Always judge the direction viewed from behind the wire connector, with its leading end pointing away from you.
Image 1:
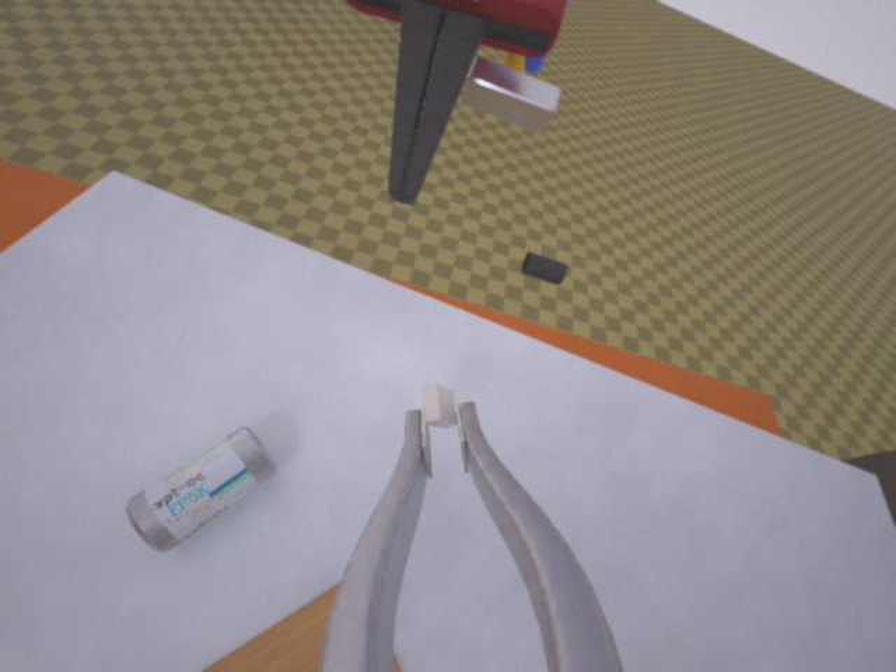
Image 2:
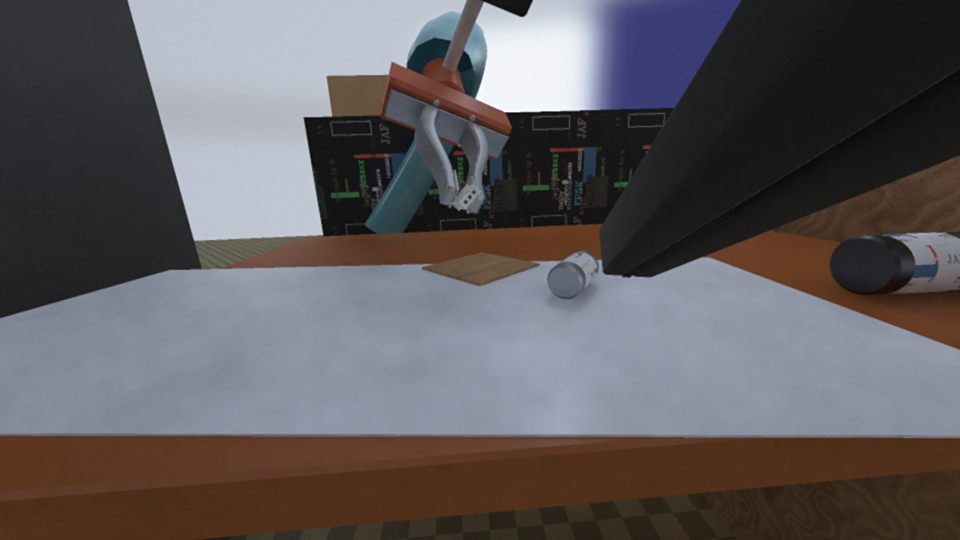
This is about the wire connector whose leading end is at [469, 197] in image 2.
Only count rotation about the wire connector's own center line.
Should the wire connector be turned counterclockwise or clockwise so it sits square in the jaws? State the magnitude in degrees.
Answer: Clockwise, 27°
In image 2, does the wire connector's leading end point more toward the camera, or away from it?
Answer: Toward
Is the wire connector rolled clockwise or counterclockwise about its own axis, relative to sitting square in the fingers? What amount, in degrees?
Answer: Counterclockwise, 27°
